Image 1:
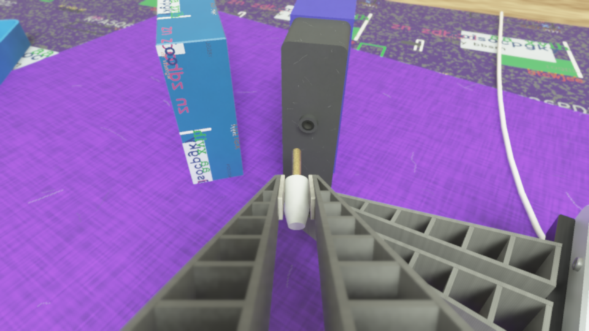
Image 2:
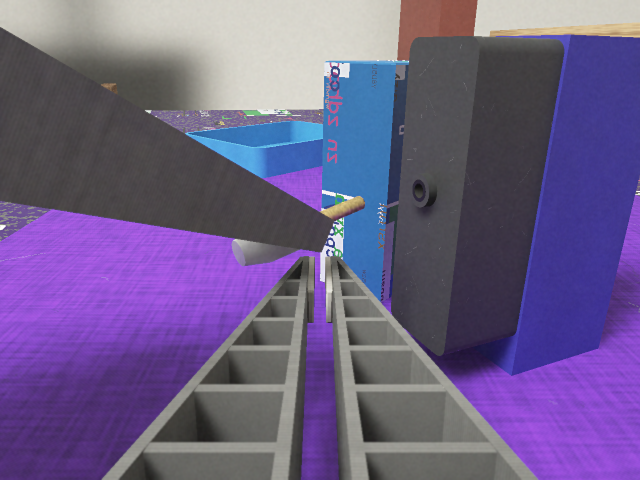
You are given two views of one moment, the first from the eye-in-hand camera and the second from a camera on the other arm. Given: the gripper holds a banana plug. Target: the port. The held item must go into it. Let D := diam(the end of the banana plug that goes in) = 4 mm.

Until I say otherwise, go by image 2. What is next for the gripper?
Tilt the banana plug's rear end 13.4° toward the top of the picture and 5.6° away from the viewer, pivoting on its tip. Move the banana plug 1.3 mm toward the top of the picture and 3.6 mm toward the viewer. Then guide it straight in.
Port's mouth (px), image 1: [307, 125]
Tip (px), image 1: [296, 150]
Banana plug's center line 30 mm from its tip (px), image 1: [296, 205]
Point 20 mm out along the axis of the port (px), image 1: [302, 150]
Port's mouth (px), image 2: [418, 190]
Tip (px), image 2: [362, 201]
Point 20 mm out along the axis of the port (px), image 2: [359, 197]
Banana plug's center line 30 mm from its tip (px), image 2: [272, 239]
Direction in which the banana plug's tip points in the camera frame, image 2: [0.81, -0.36, 0.46]
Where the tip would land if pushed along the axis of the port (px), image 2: [412, 196]
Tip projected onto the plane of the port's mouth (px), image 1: [302, 128]
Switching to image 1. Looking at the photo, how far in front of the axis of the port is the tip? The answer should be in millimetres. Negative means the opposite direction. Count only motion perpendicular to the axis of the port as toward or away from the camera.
-2.8
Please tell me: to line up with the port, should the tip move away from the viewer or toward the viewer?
Toward
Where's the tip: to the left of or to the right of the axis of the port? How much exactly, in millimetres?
Left, 2.6 mm
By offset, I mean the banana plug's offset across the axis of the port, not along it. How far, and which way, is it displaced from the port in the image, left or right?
2.6 mm left
